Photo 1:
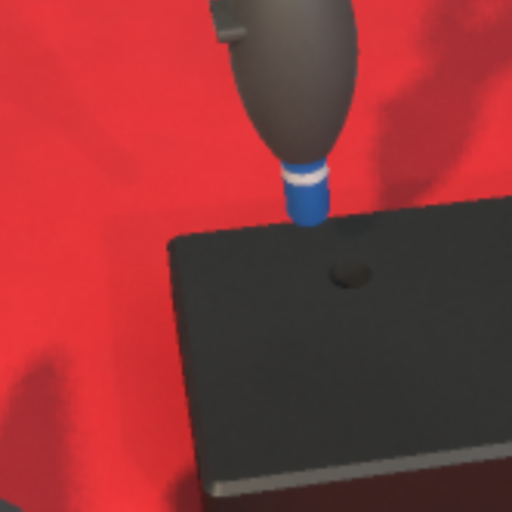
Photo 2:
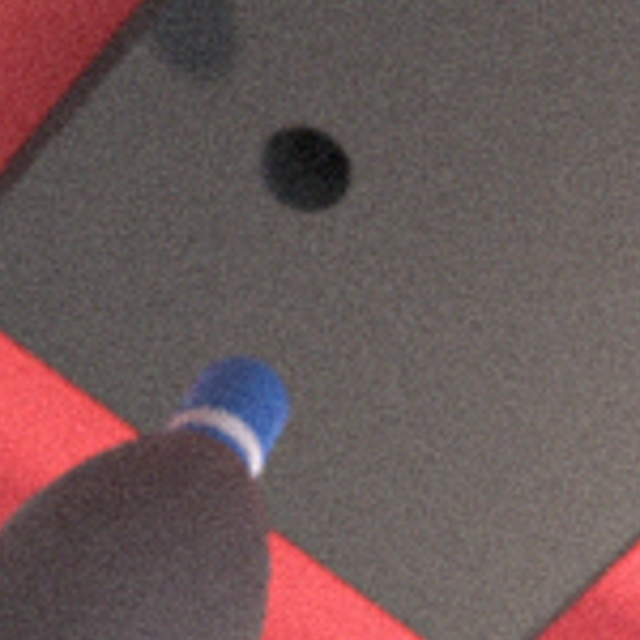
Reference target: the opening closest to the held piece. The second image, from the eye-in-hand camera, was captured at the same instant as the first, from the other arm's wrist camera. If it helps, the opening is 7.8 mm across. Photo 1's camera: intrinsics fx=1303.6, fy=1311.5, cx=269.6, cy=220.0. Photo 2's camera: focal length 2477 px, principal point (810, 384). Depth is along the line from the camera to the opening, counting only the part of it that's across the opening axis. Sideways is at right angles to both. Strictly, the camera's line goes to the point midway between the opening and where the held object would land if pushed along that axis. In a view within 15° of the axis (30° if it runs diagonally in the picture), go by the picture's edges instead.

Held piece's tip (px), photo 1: (308, 215)
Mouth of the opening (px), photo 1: (350, 274)
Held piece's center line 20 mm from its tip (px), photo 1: (299, 113)
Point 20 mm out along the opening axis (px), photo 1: (351, 184)
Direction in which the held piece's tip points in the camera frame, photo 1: [0.09, 0.79, 0.61]
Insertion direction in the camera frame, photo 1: [0.02, 0.78, 0.63]
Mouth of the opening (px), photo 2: (304, 169)
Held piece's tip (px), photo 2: (247, 389)
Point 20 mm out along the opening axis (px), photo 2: (248, 278)
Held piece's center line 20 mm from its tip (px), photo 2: (164, 533)
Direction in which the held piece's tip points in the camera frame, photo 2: [0.10, -0.51, 0.86]
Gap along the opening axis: 19.1 mm
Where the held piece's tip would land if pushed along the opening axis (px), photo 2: (299, 279)
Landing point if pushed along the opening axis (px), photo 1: (309, 301)

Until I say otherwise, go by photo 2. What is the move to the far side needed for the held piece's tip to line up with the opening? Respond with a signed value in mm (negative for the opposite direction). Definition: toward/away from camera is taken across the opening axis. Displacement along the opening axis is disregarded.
-9.6

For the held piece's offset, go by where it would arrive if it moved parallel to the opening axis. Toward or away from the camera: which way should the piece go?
Toward the camera

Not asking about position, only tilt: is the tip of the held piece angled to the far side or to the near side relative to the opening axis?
Near side
